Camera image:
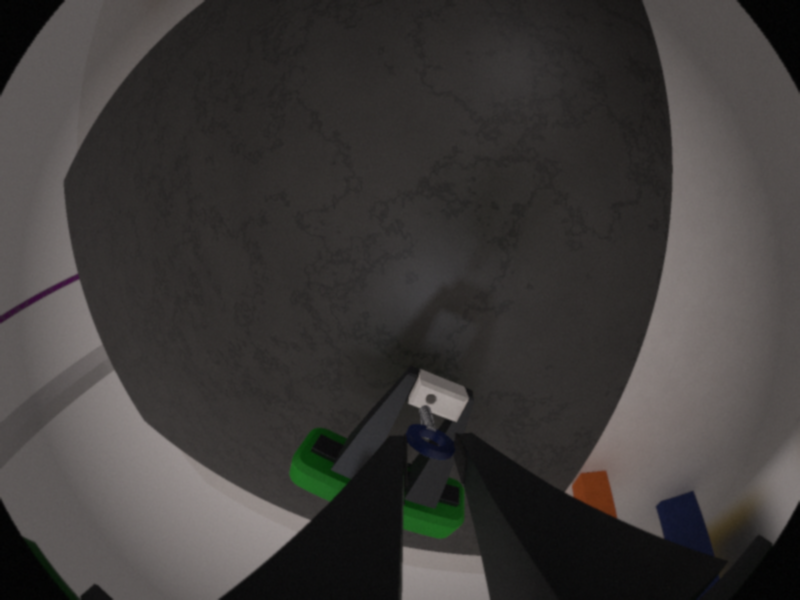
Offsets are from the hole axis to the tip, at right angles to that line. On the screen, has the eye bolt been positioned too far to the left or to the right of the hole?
It has been positioned too far to the left.
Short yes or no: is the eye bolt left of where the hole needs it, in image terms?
Yes
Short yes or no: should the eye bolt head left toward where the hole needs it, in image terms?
No
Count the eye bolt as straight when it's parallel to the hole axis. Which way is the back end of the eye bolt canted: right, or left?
It's canted right.
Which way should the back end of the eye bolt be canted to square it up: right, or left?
It should be canted left.
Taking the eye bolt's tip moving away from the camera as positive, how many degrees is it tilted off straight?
2°
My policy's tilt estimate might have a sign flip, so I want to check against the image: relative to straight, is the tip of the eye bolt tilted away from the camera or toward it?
The tip is tilted away from the camera.
